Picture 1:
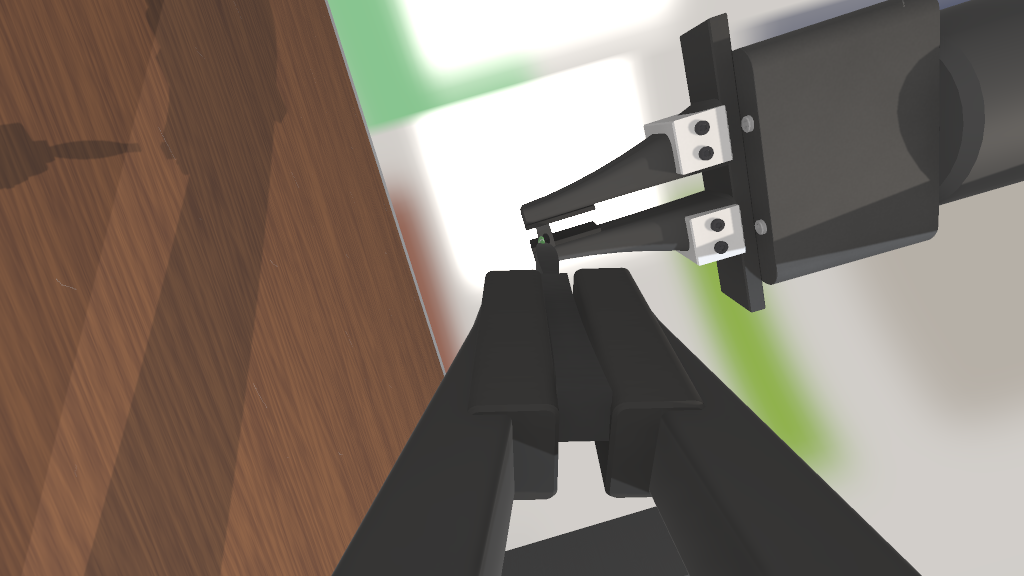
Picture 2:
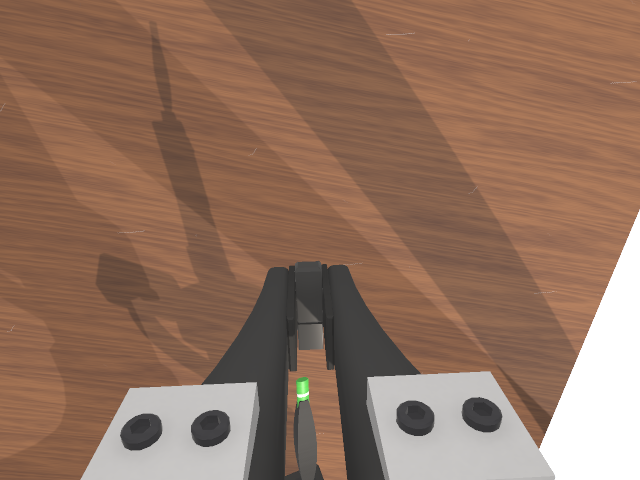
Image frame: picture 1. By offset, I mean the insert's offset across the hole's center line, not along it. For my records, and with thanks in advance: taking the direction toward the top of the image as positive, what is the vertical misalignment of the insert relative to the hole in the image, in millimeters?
+2 mm

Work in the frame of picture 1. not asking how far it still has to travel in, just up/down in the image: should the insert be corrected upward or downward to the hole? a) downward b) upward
a

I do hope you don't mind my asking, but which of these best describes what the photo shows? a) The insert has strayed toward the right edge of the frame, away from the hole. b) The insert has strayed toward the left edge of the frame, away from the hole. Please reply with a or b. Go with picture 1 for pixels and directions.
b

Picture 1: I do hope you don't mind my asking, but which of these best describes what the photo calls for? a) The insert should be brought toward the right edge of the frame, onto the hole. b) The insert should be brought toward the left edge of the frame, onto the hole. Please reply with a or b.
a

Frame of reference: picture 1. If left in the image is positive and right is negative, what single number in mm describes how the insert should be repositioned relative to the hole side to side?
-3 mm

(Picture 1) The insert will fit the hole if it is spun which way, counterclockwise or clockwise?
counterclockwise

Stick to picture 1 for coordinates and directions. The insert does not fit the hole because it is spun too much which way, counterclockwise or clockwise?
clockwise
